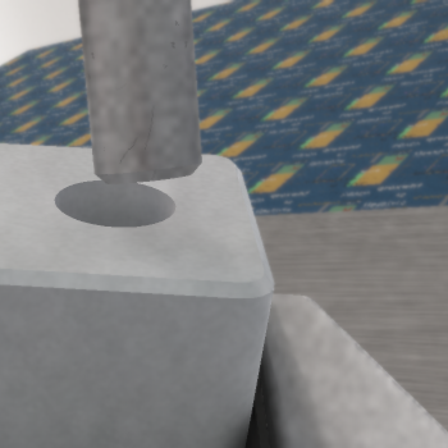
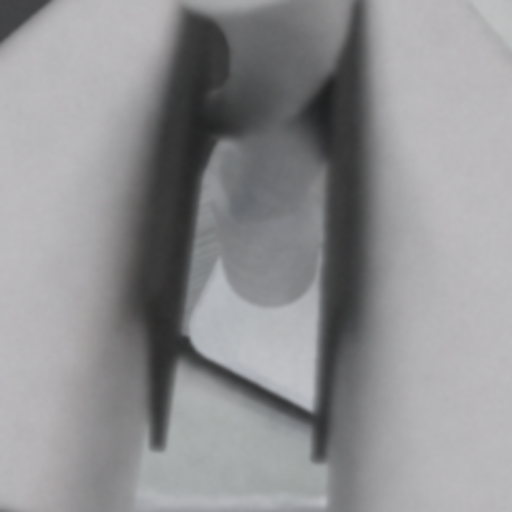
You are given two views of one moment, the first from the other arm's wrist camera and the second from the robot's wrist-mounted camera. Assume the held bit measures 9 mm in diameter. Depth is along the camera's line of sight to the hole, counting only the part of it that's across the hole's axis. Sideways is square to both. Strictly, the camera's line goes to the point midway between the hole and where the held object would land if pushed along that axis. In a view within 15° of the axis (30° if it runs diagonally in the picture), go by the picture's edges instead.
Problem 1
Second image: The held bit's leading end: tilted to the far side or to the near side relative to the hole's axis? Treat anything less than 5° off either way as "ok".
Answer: Far side
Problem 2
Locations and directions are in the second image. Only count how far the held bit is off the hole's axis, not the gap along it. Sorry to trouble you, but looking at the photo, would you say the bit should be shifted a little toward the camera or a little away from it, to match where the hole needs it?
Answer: toward
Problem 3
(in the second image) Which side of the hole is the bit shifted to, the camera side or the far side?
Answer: The far side, 8.0 mm.
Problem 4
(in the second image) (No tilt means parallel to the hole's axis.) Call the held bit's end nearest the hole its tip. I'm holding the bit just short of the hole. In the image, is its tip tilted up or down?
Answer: Down
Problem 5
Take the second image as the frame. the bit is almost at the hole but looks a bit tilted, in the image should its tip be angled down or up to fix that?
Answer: its tip should be angled up.
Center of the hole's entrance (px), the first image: (115, 202)
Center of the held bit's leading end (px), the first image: (148, 178)
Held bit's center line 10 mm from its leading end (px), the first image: (138, 54)
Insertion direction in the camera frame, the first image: [-0.03, 0.84, 0.54]
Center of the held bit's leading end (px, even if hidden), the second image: (270, 261)
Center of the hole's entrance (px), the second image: (374, 283)
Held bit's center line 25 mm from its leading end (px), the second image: (269, 198)
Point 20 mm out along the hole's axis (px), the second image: (304, 242)
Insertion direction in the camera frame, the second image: [0.34, 0.29, 0.89]
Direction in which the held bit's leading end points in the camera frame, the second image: [0.00, 0.31, 0.95]
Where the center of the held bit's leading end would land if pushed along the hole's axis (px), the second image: (290, 272)
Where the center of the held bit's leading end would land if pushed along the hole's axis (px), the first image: (142, 240)
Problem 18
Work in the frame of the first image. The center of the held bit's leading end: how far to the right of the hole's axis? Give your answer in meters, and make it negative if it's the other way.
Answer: 0.0028
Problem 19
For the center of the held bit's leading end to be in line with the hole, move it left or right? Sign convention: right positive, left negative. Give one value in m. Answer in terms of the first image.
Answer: -0.0028
